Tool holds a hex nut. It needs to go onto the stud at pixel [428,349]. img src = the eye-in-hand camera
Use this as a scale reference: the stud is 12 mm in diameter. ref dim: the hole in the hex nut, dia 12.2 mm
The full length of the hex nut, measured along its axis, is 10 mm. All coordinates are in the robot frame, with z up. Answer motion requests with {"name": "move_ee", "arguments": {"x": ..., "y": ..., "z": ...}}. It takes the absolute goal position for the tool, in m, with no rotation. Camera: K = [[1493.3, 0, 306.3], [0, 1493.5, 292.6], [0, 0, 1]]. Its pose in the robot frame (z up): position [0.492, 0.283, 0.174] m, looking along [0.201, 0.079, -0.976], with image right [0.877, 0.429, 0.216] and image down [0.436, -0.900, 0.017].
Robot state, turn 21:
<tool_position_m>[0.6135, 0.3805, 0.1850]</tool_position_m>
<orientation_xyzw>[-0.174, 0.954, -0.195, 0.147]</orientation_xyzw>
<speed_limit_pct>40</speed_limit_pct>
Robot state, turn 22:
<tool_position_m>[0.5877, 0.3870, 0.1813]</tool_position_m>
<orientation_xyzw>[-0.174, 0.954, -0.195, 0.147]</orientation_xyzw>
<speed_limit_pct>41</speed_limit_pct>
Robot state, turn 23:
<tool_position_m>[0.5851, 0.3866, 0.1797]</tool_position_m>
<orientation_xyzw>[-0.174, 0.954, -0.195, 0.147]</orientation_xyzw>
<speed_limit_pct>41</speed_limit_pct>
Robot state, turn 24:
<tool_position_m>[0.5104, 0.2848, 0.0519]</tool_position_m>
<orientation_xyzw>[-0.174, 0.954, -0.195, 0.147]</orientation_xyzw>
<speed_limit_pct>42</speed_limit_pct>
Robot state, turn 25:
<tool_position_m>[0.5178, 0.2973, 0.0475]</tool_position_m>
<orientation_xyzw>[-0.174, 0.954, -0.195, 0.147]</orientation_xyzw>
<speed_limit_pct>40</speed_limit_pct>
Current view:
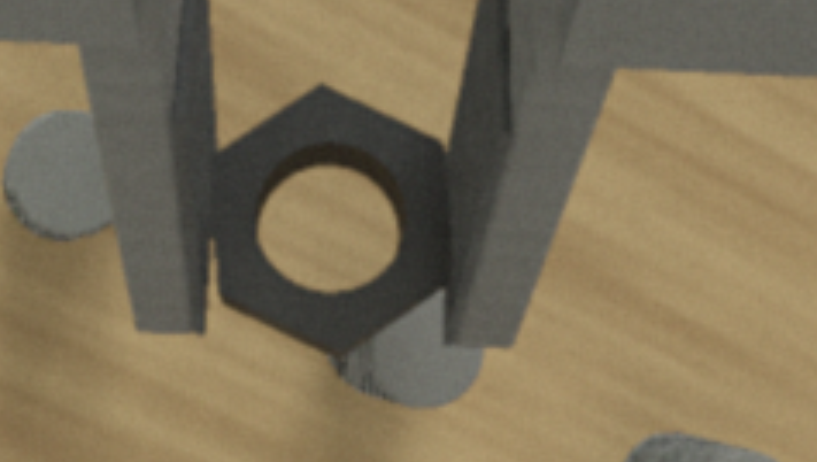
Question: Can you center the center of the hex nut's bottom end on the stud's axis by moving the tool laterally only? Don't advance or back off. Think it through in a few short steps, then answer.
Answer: Now at [0.5178, 0.2973, 0.0475]
Move by [0.0156, -0.0043, 0.0000]
x: 0.5178 + 0.0156 = 0.5334
y: 0.2973 - 0.0043 = 0.2930
z: 0.0475 + 0.0000 = 0.0475
So: {"name": "move_ee", "arguments": {"x": 0.5334, "y": 0.2930, "z": 0.0475}}
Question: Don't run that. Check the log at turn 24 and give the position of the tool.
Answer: [0.5104, 0.2848, 0.0519]
